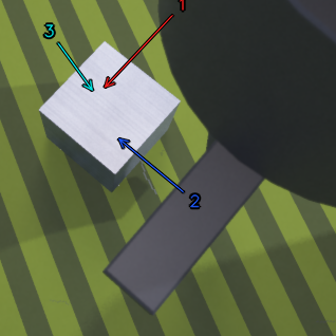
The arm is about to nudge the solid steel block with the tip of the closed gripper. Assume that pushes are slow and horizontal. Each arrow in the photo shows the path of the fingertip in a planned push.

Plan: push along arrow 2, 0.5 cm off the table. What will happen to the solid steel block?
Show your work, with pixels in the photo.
The push goes from (183, 191) to (119, 139).
In the photo, it goes mostly left.
The center of mass is at (108, 120). Projected to the push's height, it's at (107, 130).
The push's line passes through the center of mass.
Pushing left, through the center of mass, slides it with almost no turn.
Answer: It slides along with almost no turn.
